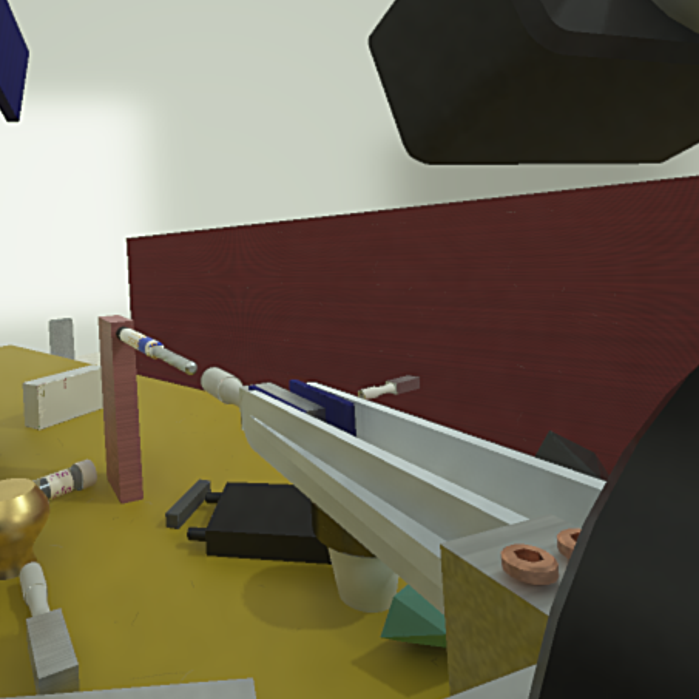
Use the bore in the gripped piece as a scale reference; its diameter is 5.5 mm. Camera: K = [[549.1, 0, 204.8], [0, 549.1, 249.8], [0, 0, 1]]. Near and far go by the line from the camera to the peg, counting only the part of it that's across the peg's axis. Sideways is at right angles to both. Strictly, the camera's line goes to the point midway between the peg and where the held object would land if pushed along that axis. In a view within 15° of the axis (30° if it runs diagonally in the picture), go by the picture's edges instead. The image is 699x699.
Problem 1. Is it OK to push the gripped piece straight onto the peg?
No. Tilt the gripped piece's back end 3° away from the viewer, pivoting on its leading end. Move the gripped piece 0.66 cm toward the viewer. Then slide it straight on.

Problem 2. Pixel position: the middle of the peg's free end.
(192, 369)

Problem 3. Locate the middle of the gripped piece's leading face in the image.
(213, 380)

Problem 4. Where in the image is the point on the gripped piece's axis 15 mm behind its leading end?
(226, 388)

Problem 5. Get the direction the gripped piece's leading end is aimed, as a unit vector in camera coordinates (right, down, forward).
[-0.31, 0.03, 0.95]

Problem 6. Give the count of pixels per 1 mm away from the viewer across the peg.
2.3

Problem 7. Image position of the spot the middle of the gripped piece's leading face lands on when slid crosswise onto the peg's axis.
(199, 372)

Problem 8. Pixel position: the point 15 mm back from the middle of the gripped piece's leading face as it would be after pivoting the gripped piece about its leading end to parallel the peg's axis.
(228, 388)

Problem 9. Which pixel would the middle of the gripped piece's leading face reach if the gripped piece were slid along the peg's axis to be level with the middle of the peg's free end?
(205, 376)

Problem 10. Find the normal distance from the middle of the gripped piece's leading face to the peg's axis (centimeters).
0.66
